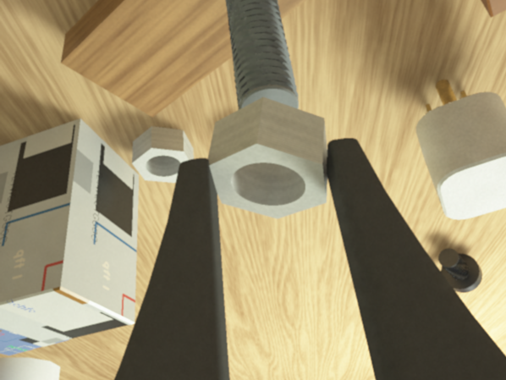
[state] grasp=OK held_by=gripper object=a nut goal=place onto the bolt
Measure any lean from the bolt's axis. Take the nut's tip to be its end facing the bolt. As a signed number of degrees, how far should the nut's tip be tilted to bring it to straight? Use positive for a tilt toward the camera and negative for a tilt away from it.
+2°
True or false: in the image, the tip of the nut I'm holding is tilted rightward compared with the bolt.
True
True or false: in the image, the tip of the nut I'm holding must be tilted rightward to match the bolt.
False
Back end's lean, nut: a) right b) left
b
